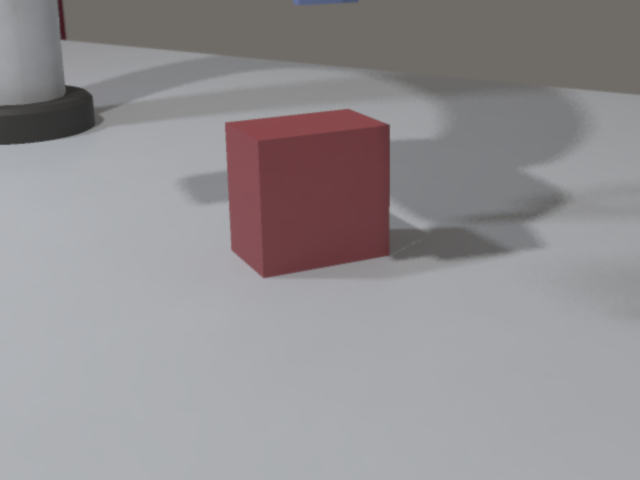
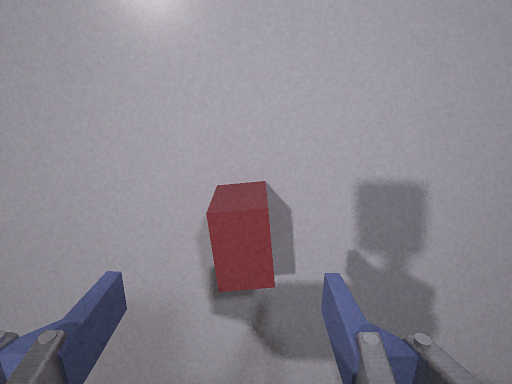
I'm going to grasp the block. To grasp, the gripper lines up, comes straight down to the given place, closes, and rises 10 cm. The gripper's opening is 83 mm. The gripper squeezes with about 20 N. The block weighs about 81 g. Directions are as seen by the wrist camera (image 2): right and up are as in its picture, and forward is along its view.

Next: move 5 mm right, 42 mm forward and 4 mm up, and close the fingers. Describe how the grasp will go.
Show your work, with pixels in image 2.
Open fingertips: (165, 260) and (314, 261)
Their height above the table: 58 mm
Way in: clear.
Between the pads: nothing. They close 7 mm short of it.
Answer: The fingers miss it, and close on air.
